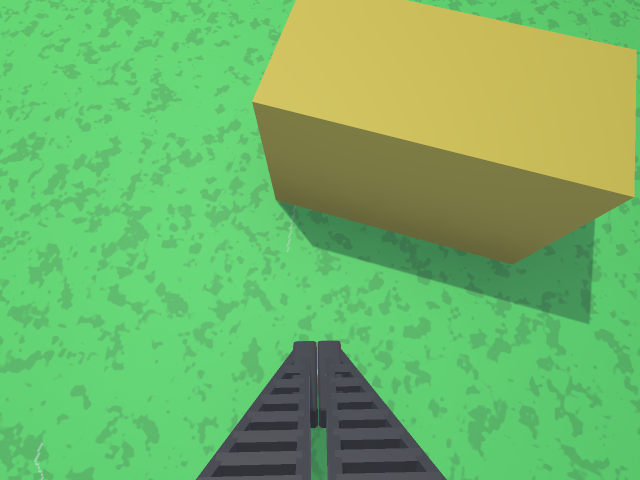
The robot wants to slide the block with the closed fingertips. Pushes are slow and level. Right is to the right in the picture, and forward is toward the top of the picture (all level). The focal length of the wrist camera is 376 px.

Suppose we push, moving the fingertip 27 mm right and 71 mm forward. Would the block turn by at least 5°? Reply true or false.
true
